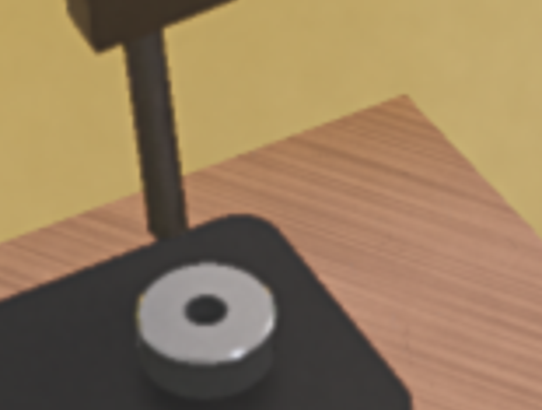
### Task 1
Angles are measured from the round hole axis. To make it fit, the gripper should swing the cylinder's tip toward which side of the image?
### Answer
Left
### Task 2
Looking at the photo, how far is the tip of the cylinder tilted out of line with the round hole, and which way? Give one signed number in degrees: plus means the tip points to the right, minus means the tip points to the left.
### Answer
4°
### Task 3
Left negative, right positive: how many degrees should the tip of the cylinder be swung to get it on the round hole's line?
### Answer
-4°
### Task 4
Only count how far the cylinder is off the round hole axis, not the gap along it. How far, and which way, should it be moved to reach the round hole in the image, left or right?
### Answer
3.7 mm right
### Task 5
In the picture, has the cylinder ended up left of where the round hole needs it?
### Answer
Yes
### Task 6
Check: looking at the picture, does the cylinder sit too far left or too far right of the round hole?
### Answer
Too far left
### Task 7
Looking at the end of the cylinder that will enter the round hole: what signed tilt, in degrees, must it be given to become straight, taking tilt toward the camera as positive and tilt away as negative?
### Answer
-15°
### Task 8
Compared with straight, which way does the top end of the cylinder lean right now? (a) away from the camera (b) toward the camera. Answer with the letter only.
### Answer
a
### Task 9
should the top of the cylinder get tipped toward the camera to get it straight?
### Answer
yes
